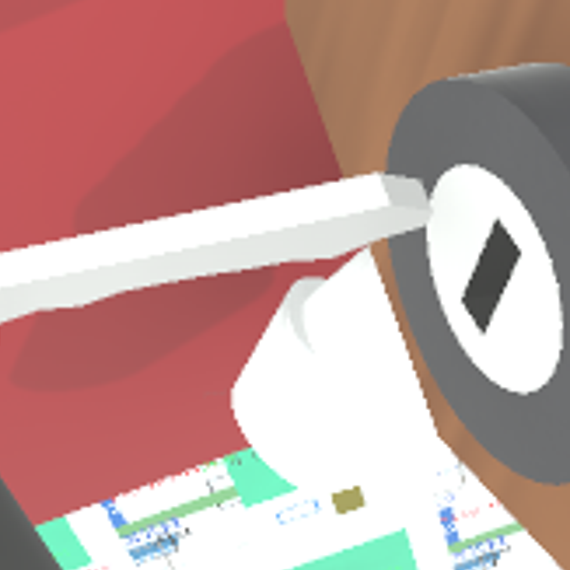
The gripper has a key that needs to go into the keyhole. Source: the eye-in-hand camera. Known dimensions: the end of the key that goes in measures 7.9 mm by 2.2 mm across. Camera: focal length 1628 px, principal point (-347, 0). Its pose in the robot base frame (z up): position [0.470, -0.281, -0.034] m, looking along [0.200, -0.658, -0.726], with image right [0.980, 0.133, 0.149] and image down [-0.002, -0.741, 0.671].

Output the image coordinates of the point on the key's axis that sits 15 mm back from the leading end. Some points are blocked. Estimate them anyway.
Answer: (184, 253)

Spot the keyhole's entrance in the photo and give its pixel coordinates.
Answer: (490, 277)

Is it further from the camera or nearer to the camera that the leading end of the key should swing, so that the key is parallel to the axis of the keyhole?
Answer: Further

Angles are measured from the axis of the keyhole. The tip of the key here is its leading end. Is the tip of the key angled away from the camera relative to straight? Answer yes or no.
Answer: no

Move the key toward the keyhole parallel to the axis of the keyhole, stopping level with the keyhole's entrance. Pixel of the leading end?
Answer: (444, 199)

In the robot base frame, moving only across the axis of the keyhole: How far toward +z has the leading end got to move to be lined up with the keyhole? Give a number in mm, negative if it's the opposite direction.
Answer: +6

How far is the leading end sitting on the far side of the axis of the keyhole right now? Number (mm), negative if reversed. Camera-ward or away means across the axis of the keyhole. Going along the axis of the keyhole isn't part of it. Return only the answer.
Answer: +3

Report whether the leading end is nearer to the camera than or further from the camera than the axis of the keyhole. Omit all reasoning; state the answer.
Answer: Further

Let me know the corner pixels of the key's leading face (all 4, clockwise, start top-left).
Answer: (420, 179), (433, 211), (427, 225), (414, 194)

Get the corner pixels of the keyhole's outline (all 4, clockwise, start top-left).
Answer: (497, 215), (522, 252), (483, 337), (460, 300)

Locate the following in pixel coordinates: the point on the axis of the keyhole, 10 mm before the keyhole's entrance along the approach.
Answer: (332, 305)

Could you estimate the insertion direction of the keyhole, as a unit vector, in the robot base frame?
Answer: [0.98, 0.22, 0.00]

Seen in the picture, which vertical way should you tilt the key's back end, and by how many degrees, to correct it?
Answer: Up, 2°

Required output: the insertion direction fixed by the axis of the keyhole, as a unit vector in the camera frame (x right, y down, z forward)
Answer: [0.99, -0.16, 0.05]

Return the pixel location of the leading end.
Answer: (423, 202)

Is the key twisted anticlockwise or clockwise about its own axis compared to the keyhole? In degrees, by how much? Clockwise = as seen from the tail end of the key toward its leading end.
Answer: 15° clockwise

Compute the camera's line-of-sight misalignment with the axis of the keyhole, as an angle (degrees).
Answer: 62

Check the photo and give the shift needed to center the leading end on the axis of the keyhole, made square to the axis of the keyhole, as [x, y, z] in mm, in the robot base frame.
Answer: [0.1, -0.5, 5.9]

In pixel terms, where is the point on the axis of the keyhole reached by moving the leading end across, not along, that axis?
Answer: (469, 281)

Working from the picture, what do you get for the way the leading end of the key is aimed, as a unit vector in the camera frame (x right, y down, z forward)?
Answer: [0.96, -0.23, -0.13]

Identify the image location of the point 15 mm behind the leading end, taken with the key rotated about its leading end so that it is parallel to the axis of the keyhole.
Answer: (193, 242)
